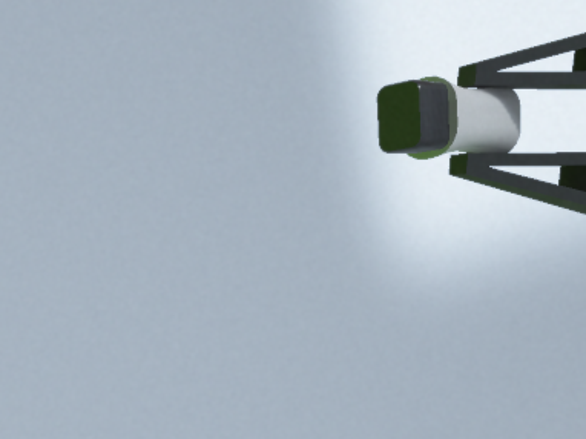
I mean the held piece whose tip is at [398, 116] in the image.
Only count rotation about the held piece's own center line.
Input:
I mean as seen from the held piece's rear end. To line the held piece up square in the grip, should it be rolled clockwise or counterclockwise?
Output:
counterclockwise
